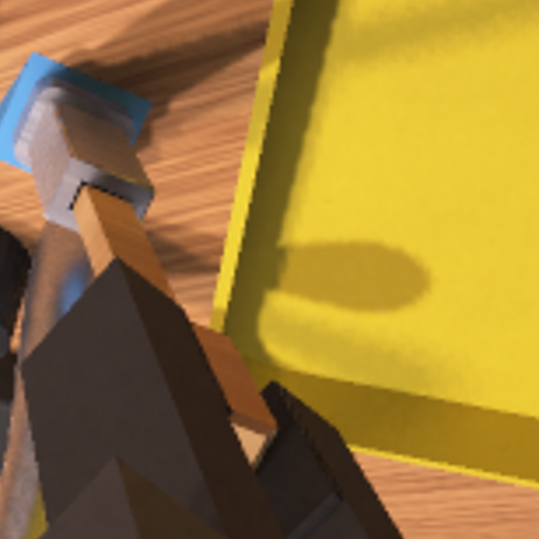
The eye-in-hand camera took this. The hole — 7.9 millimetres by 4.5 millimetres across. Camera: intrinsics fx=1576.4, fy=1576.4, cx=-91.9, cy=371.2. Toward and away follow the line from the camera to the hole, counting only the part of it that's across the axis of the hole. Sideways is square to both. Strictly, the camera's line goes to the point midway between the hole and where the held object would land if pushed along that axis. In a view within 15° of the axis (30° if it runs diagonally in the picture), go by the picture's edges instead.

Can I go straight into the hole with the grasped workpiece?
Yes. It's lined up and straight, so slide it straight in.
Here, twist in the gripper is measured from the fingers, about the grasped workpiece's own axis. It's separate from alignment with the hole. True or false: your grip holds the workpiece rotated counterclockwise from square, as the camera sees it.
True
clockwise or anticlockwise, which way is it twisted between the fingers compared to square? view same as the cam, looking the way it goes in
anticlockwise
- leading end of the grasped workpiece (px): (101, 206)
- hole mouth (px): (100, 204)
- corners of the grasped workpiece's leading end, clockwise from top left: (84, 184), (130, 203), (118, 228), (72, 209)
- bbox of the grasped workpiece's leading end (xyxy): [72, 184, 130, 228]
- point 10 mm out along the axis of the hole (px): (108, 224)
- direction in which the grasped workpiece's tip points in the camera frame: [0.00, -0.38, 0.92]
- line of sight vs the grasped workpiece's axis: 18°
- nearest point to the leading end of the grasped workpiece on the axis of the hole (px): (100, 205)
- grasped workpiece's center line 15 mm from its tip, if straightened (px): (114, 237)
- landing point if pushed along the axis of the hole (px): (100, 205)
